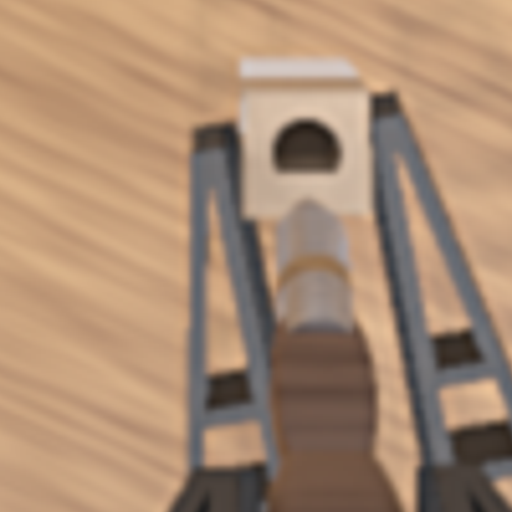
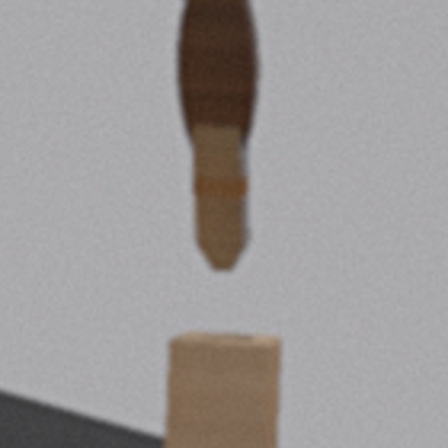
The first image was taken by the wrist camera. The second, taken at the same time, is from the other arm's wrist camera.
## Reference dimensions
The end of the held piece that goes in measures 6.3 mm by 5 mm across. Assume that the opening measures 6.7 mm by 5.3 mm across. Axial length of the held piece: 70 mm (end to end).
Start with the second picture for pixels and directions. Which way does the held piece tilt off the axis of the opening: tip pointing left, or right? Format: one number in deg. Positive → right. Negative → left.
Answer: 3
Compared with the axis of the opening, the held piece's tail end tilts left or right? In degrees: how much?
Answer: 3 deg left
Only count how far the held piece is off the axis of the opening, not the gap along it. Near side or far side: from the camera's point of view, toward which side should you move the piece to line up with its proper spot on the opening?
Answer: Far side
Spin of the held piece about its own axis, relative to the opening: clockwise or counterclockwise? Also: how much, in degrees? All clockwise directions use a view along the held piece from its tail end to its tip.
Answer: 2 deg clockwise
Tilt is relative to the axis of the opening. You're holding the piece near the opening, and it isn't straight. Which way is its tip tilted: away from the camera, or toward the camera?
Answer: away
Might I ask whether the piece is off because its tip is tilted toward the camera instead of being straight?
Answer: No
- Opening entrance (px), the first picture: x=306, y=153
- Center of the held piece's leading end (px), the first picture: x=307, y=209
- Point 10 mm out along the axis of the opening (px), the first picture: x=310, y=165
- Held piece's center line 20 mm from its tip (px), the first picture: x=320, y=359
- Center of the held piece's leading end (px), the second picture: x=223, y=268
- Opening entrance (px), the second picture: x=227, y=336
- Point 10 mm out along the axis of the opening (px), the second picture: x=230, y=251
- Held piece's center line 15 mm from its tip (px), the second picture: x=220, y=150
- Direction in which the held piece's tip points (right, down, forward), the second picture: [0.05, 0.85, 0.52]
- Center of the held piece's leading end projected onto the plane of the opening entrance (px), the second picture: x=220, y=339
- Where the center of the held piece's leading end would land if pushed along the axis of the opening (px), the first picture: x=305, y=197
